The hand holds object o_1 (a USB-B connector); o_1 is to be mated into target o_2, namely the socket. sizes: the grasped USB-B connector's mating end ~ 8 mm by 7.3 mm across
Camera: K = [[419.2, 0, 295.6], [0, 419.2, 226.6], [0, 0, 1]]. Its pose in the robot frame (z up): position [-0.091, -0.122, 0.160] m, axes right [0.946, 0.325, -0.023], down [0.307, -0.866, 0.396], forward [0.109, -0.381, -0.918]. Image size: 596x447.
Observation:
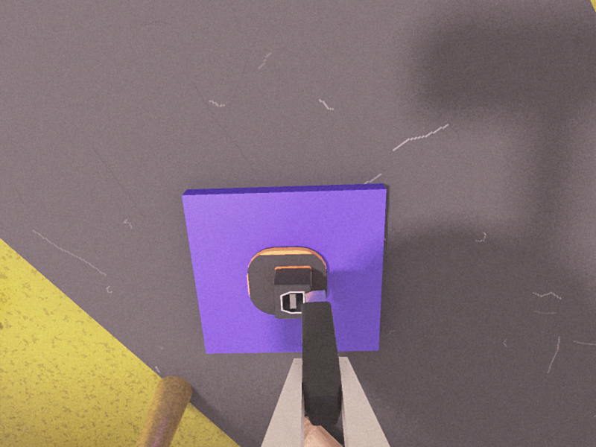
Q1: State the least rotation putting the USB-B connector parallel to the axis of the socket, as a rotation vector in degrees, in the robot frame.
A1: [0, -1, 0]
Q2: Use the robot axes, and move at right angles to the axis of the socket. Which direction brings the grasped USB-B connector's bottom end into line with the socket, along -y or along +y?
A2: -y
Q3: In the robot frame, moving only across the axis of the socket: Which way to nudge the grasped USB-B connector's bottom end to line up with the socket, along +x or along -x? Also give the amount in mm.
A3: -x, 7.2 mm
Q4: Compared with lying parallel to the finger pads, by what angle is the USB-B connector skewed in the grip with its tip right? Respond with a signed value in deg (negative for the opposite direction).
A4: -1
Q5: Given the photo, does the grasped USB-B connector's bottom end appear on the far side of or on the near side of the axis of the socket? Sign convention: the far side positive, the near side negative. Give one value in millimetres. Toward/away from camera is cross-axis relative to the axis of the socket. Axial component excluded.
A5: -2.5
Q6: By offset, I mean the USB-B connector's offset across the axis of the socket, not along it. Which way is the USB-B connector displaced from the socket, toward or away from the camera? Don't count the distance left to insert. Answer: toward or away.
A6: toward
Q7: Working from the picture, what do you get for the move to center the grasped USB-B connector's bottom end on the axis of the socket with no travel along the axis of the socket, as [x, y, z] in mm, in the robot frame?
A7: [-7.2, -5.1, 0.0]
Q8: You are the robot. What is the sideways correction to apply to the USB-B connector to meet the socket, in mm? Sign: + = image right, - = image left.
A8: -8.4 mm
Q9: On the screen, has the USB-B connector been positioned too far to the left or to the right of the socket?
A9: It has been positioned too far to the right.
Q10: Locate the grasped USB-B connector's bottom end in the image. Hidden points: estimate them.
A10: [315, 299]
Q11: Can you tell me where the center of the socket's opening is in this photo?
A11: [292, 302]
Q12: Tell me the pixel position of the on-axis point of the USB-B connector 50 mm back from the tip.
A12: [323, 405]
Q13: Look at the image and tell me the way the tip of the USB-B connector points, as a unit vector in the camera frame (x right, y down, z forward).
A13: [0.00, -0.40, 0.92]
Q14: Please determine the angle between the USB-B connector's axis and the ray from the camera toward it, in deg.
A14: 33°
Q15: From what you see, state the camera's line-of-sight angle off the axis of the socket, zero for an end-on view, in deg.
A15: 34°
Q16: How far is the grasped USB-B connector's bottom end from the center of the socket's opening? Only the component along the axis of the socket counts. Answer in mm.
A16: 1.6 mm
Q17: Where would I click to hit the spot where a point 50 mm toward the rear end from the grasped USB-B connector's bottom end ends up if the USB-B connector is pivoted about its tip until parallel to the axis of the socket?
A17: [319, 405]
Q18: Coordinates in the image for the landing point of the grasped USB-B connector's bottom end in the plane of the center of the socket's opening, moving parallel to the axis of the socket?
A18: [315, 297]
